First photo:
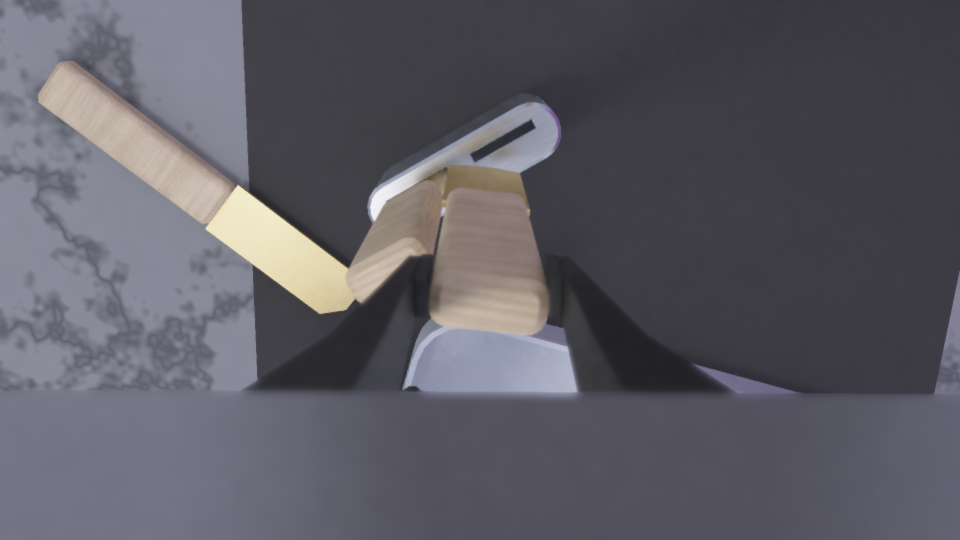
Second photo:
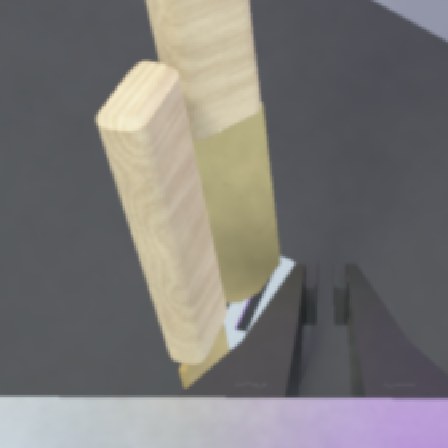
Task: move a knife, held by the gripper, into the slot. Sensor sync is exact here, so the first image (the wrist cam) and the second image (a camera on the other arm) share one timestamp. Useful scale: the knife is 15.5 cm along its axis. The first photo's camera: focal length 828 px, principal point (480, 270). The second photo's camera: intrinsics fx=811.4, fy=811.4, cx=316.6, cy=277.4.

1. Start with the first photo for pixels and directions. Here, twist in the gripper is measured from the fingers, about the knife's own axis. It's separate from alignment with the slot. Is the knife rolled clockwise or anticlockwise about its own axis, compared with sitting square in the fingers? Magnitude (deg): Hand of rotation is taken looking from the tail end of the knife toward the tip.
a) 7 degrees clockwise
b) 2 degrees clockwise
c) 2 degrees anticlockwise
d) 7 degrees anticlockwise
a
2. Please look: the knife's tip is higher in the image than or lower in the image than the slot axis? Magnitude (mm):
lower, 7.8 mm
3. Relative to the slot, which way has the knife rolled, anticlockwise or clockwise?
clockwise
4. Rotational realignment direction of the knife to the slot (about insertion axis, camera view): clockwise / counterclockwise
counterclockwise
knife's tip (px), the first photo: (484, 168)
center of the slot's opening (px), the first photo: (503, 141)
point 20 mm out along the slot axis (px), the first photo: (504, 148)
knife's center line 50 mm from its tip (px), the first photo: (485, 194)
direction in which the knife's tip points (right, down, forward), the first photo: [0.00, -0.28, 0.96]
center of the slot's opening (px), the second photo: (254, 299)
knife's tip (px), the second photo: (248, 296)
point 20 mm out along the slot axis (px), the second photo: (248, 260)
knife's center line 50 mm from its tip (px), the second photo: (228, 179)
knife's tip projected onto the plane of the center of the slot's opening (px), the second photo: (253, 324)
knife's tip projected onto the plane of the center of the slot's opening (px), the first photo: (483, 161)
